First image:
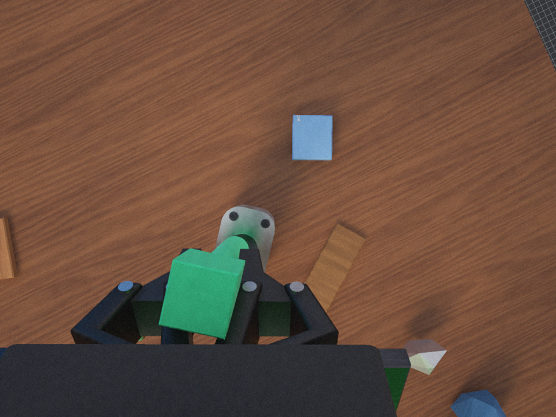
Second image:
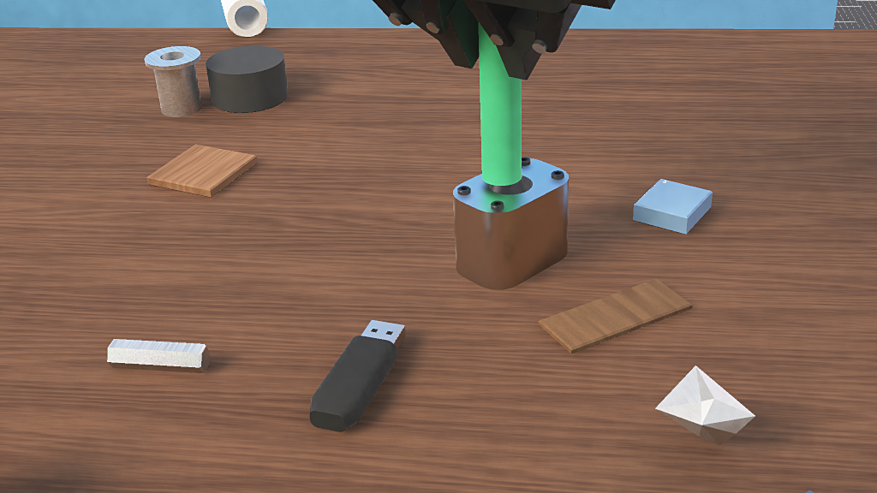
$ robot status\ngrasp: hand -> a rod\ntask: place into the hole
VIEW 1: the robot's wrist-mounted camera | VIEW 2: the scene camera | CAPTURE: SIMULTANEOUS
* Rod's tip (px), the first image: [234, 250]
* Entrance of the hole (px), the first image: [242, 249]
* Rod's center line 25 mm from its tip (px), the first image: [228, 258]
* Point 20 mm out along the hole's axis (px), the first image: [238, 256]
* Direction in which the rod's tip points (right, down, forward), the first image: [-0.01, -0.04, 1.00]
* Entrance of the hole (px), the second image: [510, 184]
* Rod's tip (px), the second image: [501, 176]
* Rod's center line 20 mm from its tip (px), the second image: [501, 125]
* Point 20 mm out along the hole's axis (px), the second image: [509, 133]
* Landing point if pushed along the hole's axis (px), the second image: [502, 182]
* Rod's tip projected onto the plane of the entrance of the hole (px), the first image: [235, 249]
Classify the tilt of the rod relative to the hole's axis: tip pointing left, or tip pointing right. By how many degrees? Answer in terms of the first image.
0.3 deg right
